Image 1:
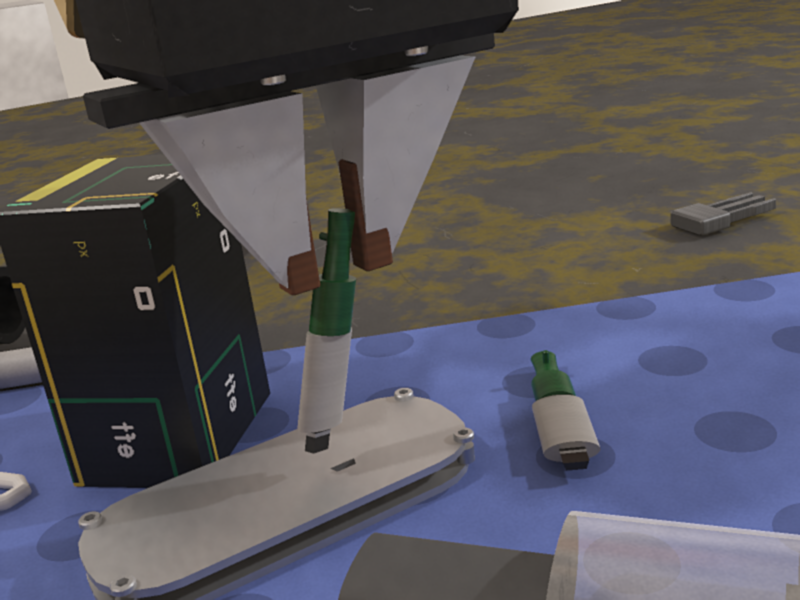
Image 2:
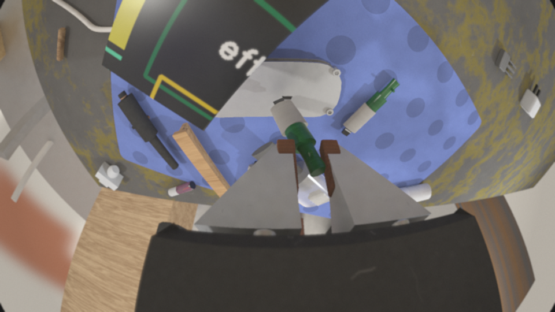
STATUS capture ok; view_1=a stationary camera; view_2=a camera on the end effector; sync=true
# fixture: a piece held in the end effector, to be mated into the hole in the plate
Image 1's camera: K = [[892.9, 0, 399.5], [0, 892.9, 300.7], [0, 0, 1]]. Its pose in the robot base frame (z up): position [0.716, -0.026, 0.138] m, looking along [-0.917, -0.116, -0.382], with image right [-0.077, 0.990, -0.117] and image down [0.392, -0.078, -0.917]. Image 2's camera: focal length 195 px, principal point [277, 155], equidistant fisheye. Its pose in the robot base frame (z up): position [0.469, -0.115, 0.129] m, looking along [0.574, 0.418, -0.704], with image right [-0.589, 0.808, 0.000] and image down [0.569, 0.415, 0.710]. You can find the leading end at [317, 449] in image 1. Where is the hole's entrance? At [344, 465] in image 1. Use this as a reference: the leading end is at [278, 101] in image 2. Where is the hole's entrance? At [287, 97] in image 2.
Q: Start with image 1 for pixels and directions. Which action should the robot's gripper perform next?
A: Tilt the piece's tail end 14.6° to the left and 6.5° nearer to the camera, pivoting on its leading end. Roll it 18.5° clockwise, as seen from its tail end. Move the piece 6.2 mm to the right and 1.2 mm further from the camera. Then slide it straight in.
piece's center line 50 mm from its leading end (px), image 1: [336, 262]
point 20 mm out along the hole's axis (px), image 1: [333, 399]
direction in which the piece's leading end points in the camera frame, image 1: [-0.12, 0.96, 0.24]
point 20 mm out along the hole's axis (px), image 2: [288, 113]
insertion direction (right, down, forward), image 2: [0.00, -0.71, 0.70]
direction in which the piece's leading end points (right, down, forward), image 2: [-0.28, -0.68, 0.68]
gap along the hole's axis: 6.9 mm
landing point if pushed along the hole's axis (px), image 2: [278, 96]
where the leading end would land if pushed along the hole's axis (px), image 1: [321, 472]

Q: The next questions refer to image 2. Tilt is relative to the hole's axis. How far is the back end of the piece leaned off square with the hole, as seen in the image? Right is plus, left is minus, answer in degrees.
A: 16.0°

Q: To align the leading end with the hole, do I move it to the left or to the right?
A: right
